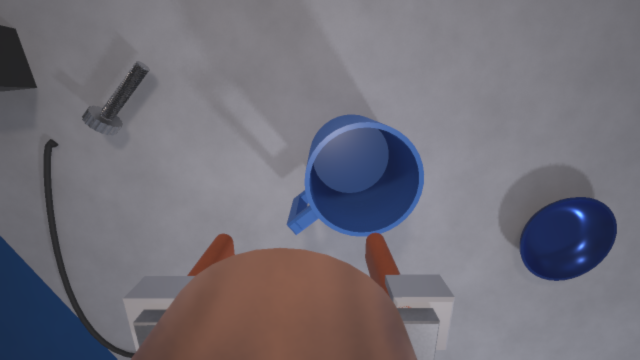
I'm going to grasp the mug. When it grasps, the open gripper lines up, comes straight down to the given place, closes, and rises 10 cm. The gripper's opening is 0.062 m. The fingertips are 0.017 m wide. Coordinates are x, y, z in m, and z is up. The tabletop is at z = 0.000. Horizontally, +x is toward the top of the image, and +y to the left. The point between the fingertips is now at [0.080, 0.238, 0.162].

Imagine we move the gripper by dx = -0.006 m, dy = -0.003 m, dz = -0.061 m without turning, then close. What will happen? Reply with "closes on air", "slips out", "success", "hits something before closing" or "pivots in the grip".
closes on air

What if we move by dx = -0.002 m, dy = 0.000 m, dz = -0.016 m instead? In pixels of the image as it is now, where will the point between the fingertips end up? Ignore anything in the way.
[302, 235]

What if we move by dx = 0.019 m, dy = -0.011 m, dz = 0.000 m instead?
[324, 211]
